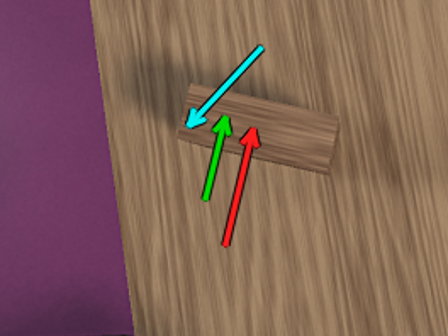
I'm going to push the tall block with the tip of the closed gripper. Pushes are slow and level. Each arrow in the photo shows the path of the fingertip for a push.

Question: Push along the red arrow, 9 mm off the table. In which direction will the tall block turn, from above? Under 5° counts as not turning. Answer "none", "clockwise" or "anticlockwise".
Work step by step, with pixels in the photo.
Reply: The push goes from (225, 244) to (252, 130).
In the photo, it goes mostly up.
The center of mass is at (267, 134). Projected to the push's height, it's at (273, 138).
The push's line passes left of the center of mass.
Pushing up, left of the center of mass, turns it clockwise.
Answer: clockwise
